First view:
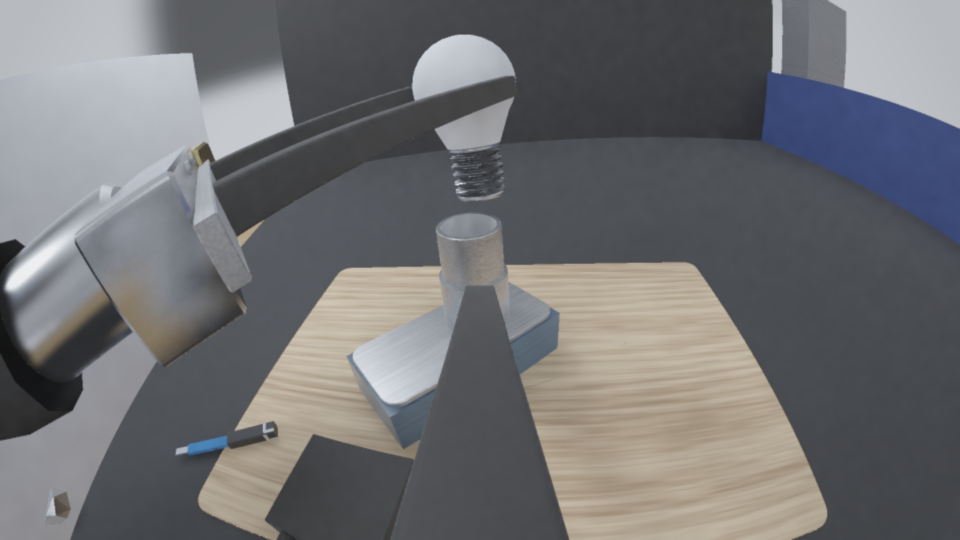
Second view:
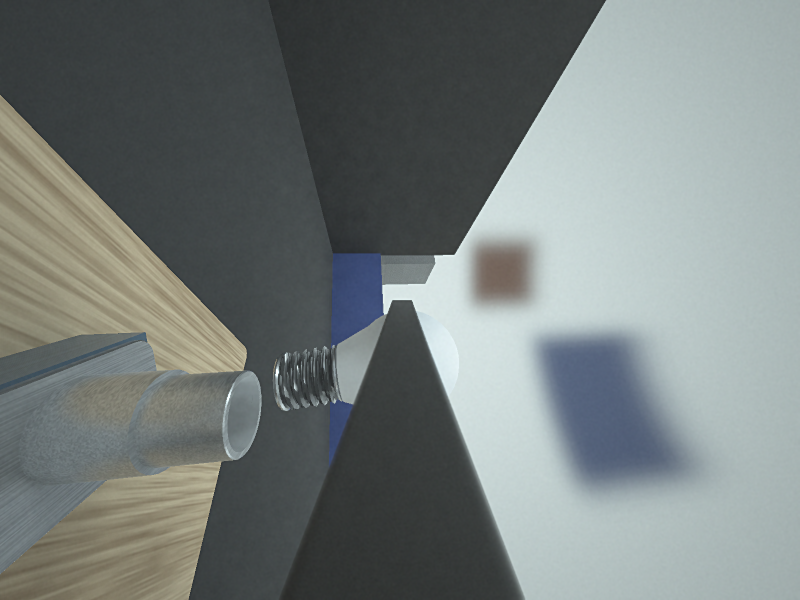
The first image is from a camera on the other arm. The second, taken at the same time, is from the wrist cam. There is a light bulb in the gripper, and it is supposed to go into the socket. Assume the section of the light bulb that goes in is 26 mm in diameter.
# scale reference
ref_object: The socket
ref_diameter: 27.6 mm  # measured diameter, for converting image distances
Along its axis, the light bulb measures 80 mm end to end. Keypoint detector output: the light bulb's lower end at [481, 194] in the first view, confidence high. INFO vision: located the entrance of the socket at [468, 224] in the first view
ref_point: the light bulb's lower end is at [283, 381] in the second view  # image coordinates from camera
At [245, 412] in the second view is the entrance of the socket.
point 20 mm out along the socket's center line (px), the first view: [464, 186]
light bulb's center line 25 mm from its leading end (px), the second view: [339, 372]
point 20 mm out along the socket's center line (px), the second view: [298, 408]
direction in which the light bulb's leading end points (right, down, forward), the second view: [-0.98, 0.14, -0.11]
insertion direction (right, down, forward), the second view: [-0.99, 0.03, -0.13]
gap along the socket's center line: 10.7 mm
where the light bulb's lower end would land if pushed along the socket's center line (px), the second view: [257, 383]
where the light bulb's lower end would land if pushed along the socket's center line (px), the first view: [483, 213]
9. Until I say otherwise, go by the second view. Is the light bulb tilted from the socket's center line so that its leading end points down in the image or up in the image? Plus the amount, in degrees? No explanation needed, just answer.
5.3° down
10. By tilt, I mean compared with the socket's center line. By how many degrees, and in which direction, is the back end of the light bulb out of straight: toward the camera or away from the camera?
3.3°, toward the camera
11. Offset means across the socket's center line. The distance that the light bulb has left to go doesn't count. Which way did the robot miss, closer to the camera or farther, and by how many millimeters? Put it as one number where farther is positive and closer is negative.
+9.4 mm
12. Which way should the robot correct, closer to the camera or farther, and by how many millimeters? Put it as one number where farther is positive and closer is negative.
-9.4 mm
